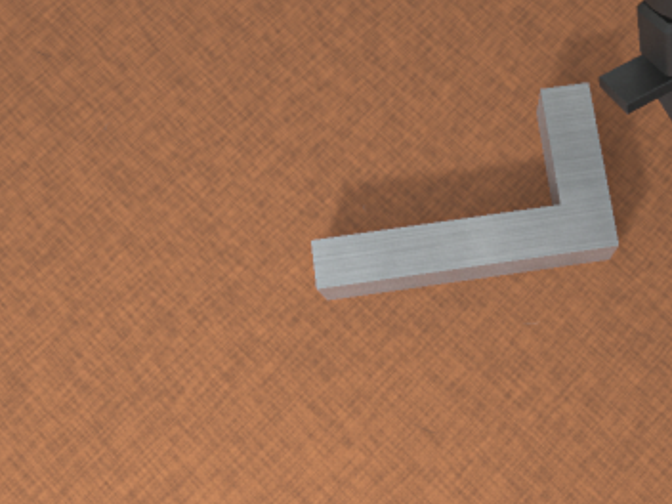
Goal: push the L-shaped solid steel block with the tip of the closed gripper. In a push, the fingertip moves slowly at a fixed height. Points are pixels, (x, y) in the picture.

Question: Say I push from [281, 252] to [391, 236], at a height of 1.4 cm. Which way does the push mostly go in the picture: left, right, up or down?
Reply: right

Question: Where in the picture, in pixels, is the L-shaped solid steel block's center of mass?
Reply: [497, 221]

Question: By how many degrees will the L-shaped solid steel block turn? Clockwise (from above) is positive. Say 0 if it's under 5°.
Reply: 0
